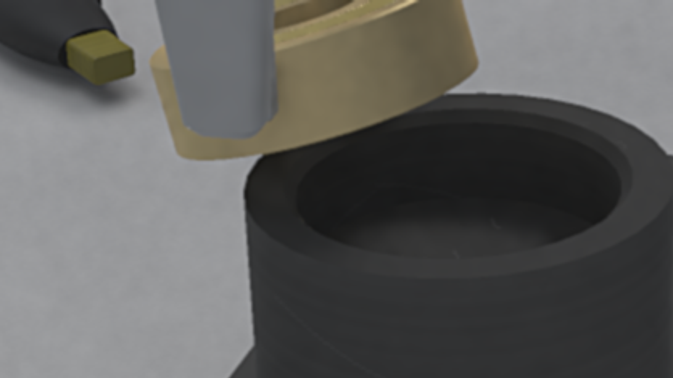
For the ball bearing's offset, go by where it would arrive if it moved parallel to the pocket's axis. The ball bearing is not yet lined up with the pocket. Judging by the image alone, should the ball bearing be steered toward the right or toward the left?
Toward the right
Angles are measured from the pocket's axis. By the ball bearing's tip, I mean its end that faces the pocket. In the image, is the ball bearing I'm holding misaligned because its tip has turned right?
Yes
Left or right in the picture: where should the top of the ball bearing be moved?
Right
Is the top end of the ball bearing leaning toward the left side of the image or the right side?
Left side
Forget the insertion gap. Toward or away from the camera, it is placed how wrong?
Too far away from the camera
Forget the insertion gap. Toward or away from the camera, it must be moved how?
Toward the camera
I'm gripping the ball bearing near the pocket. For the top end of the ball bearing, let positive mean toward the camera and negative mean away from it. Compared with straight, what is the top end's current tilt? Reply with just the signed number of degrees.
-12
